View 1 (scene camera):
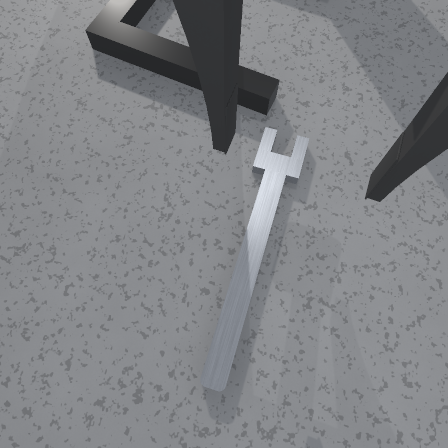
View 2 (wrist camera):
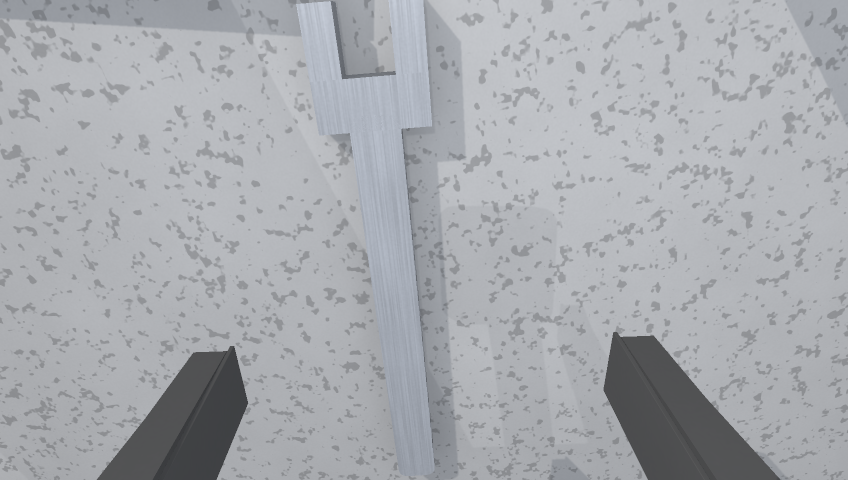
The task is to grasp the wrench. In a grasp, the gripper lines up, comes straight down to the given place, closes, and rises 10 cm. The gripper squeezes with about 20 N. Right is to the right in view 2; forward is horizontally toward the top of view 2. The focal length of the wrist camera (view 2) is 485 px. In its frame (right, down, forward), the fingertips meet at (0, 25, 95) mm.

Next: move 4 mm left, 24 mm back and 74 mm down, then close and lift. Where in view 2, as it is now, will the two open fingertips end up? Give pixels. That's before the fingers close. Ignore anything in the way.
(306, 285) and (509, 278)

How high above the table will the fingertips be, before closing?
3 mm

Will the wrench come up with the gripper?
Yes.
